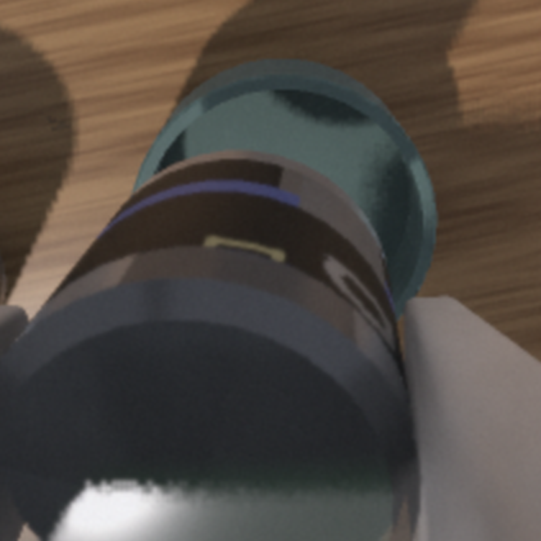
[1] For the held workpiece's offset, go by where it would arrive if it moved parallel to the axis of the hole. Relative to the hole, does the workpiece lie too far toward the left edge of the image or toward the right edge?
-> It lies too far toward the left edge.

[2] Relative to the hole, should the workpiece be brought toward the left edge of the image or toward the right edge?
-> It should be brought toward the right edge.

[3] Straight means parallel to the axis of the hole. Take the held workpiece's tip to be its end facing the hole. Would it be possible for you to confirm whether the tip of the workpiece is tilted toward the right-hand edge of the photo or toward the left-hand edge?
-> It is tilted toward the right-hand edge.

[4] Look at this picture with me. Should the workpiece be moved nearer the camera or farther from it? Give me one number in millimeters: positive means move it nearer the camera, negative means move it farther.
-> -1.6 mm

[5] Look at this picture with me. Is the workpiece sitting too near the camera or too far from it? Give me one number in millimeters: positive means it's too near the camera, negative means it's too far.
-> +1.6 mm
